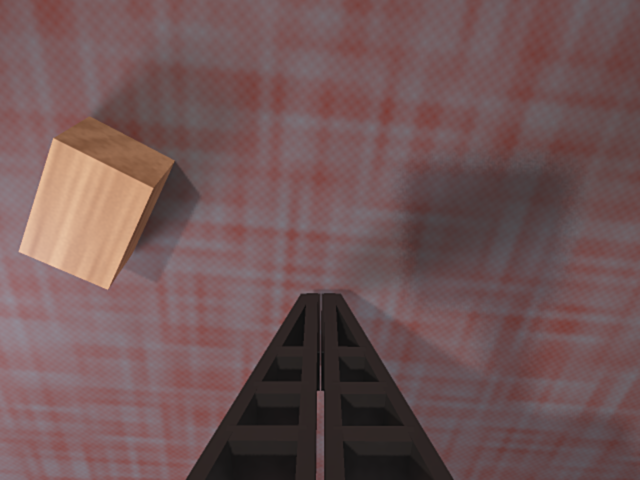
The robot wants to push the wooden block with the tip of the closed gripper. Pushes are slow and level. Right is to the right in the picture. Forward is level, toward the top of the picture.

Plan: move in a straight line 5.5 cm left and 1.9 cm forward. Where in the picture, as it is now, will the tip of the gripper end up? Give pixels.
(104, 252)

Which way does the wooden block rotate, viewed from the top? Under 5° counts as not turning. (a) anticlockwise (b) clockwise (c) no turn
b
